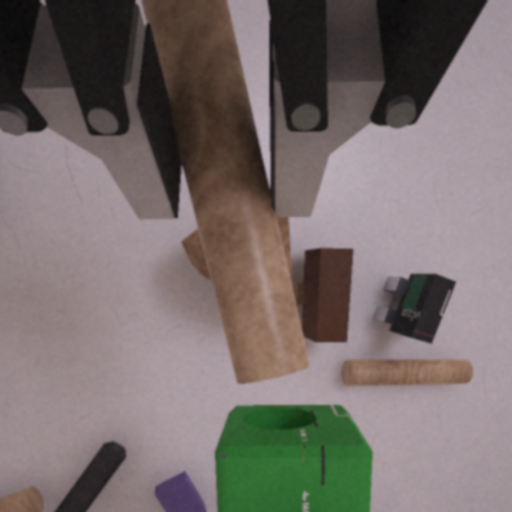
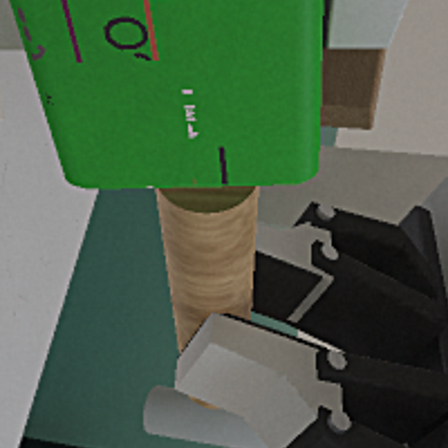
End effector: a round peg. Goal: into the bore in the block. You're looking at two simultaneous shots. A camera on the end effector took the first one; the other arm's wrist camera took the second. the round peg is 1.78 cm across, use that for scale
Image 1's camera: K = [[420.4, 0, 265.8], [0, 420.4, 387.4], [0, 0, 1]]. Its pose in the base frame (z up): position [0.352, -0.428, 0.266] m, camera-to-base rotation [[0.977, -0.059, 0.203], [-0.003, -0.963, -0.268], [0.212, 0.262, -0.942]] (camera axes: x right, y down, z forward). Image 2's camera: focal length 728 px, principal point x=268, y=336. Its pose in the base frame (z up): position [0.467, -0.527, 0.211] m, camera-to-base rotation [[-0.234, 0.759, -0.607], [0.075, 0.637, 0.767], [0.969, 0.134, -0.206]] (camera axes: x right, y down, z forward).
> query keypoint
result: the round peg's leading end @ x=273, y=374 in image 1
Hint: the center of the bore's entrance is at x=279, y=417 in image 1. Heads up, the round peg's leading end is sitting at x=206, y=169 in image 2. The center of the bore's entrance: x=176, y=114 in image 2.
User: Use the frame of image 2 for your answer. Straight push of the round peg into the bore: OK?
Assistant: Not yet. Tilt the round peg's back end 3° right and 14° toward the camera, pivoting on its tip. Shift the round peg 3.6 mm left and 1.0 mm toward the camera. Then push it straight in.
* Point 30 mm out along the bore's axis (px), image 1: x=279, y=295
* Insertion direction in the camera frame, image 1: [0.01, 0.97, 0.23]
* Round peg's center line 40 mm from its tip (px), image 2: x=211, y=288
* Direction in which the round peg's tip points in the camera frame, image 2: [0.05, -0.44, -0.90]
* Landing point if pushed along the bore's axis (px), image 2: x=199, y=108
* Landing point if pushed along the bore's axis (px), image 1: x=273, y=421
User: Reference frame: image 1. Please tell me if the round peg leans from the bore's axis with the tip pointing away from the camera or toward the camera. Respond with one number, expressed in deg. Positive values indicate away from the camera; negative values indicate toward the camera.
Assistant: -5
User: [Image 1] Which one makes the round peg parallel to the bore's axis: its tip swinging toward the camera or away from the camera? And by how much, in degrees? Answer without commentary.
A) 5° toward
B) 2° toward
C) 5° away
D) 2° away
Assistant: C
